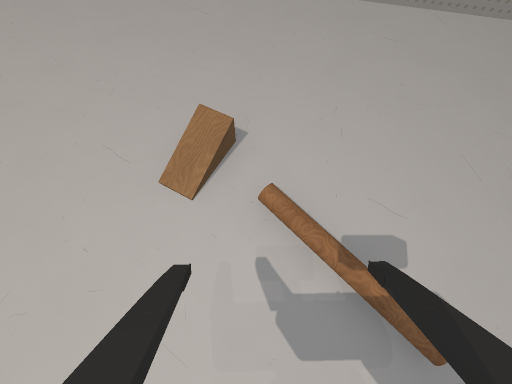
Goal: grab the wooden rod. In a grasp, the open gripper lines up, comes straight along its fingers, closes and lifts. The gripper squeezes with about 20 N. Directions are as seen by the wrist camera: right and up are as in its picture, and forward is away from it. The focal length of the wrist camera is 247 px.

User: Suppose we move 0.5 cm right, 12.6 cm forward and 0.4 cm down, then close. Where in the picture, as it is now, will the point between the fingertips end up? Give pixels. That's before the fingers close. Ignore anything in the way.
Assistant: [272, 233]

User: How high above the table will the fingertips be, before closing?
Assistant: -0.8 cm

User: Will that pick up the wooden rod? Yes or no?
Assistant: No

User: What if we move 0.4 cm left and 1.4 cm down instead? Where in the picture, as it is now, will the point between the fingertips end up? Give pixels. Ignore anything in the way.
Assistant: [272, 295]

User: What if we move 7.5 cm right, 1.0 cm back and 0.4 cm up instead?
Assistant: [442, 265]

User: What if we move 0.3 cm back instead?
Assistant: [280, 268]

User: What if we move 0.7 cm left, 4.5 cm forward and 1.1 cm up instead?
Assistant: [263, 230]
